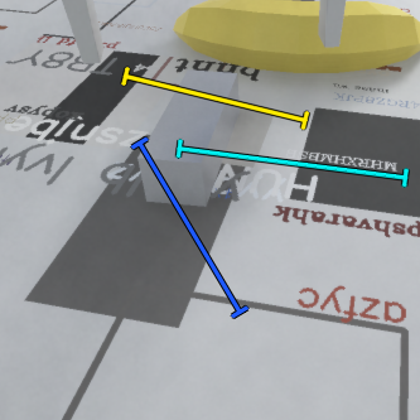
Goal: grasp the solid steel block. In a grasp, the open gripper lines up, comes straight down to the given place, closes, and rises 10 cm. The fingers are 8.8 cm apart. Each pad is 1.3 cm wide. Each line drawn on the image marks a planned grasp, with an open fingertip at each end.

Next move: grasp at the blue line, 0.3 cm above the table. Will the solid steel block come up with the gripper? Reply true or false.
false
